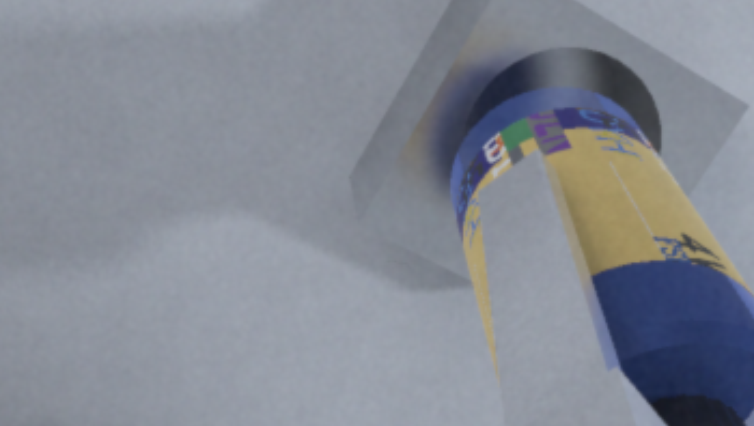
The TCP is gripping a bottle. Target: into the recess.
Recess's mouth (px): (562, 148)
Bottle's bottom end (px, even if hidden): (548, 176)
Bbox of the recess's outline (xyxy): [461, 47, 661, 243]
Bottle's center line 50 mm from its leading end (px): (615, 323)
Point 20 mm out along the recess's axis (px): (589, 179)
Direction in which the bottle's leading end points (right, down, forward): [-0.11, -0.48, 0.87]
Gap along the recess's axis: 9 mm
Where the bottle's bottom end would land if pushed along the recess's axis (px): (537, 161)
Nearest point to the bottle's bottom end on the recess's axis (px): (574, 162)
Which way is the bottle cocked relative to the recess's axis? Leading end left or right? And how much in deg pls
Right, 1 degree
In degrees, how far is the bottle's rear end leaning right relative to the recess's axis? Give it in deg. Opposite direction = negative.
-1
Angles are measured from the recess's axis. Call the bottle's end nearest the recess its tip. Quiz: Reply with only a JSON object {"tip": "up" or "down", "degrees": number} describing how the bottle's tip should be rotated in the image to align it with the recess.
{"tip": "down", "degrees": 9}
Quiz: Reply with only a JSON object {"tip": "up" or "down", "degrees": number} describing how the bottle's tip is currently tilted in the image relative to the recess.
{"tip": "up", "degrees": 9}
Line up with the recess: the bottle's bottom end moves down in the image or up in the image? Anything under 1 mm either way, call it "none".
Up
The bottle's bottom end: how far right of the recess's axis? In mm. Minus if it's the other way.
-5
